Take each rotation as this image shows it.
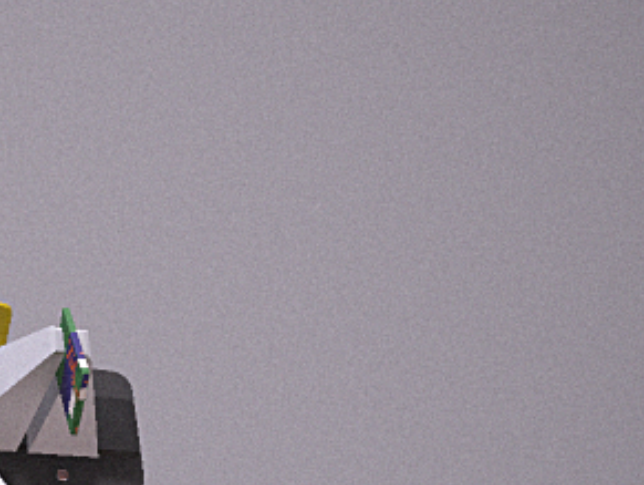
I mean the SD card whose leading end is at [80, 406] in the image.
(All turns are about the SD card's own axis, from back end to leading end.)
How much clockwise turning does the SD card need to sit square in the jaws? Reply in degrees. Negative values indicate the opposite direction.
10.1
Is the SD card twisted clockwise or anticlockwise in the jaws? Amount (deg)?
10.1 degrees anticlockwise
